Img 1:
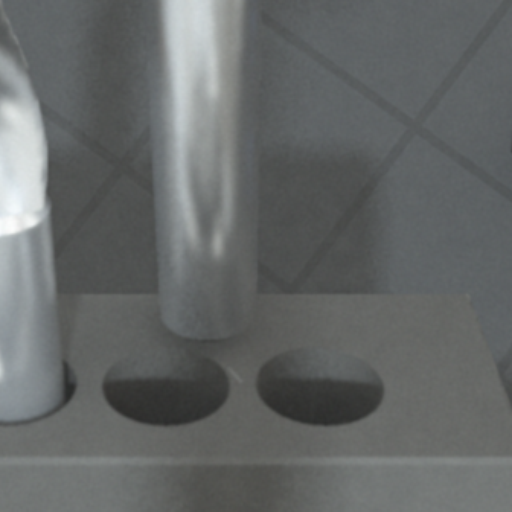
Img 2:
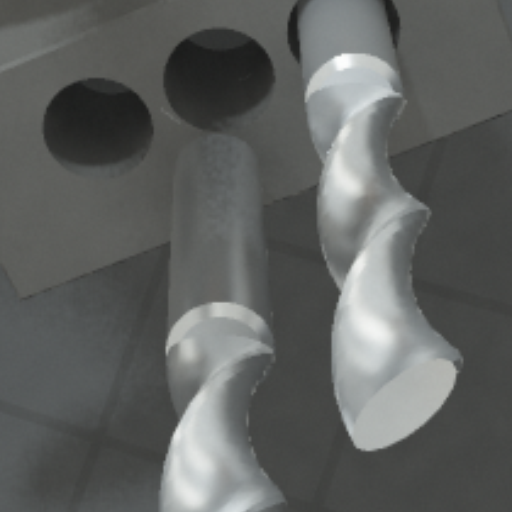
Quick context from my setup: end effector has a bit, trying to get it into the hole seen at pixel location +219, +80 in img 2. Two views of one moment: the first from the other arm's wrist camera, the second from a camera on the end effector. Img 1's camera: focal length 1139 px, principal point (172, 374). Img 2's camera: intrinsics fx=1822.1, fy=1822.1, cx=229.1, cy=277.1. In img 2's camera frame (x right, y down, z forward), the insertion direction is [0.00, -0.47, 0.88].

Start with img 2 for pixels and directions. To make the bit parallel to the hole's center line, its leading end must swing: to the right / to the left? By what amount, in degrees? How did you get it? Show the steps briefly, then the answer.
Leading end at (217, 171)
50 mm back along its center line: (221, 367)
If it were straight, that would be at (215, 397)
The difference has a component of 5.5 px to the right
At about 10.78 px/mm, that's 5.5 / 10.78 = 0.5 mm
Its back end leans asin(0.5 / 50) = 1° that way, so its leading end points to the left
Answer: Right, 1°

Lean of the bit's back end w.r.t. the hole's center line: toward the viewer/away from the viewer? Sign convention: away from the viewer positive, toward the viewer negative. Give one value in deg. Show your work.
If it were straight, the bit would be seen about 25° from end-on
It's seen about 21° from end-on
Its back end leans 25 - 21 = 4° toward the viewer, so its leading end points away from the viewer
Answer: -4

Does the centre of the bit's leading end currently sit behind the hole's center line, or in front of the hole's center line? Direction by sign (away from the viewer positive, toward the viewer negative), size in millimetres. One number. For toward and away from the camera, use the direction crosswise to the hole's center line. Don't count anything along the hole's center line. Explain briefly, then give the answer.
Img 2: leading end at (217, 171), hole at (219, 80)
Img 1: leading end at (208, 317), hole at (166, 385)
Let g be the gap along the axis, d the offset away from img 2's camera, and s the offset to the right in img 2
s ≈ -0.1 mm
In img 2 it looks 10.6 mm out along the axis: 0.37 g + 0.93 d = 10.6
In img 1 it looks 7.2 mm out along the axis: 0.79 g + 0.56 d + 0.25 s = 7.2
Solving: g = 1.5 mm, d = 10.8 mm
Answer: 10.8
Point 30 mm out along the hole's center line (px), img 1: (165, 105)
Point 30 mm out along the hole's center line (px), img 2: (218, 193)
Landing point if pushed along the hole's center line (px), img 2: (217, 166)
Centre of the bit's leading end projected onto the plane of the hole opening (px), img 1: (208, 329)

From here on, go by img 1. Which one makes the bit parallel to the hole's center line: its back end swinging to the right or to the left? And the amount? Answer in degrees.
Right, 2°

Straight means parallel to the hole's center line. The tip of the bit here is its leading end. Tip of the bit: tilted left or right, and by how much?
Right by 2°
